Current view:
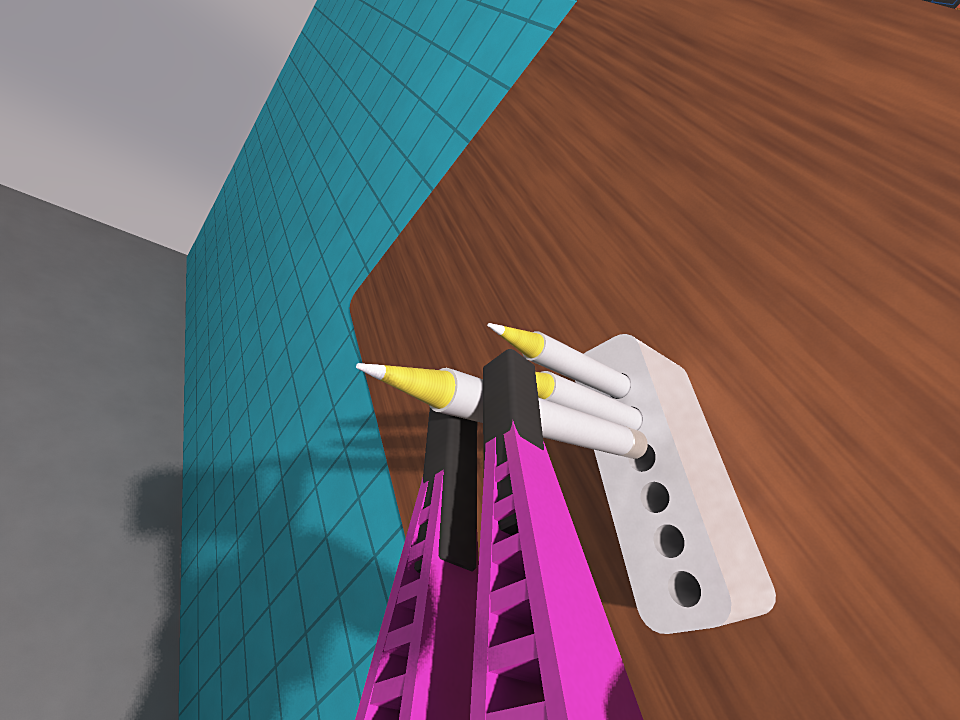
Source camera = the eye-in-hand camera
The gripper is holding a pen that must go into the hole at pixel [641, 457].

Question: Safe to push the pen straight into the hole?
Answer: Not yet. Shift the pen 3.2 mm toward the bottom of the picture and 3.7 mm further from the camera. Then push it straight in.
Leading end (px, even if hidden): (635, 444)
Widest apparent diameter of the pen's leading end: 22 px
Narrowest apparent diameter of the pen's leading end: 21 px
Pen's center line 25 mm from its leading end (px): (592, 432)
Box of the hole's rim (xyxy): [628, 442, 655, 471]
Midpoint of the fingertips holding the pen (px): (480, 386)
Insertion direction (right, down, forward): [0.69, 0.27, 0.67]
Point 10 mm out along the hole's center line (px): (626, 452)
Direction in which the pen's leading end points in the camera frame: [0.69, 0.25, 0.68]
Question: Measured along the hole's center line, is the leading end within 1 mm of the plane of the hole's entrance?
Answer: No
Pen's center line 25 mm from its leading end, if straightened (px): (592, 430)
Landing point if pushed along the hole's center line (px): (654, 450)
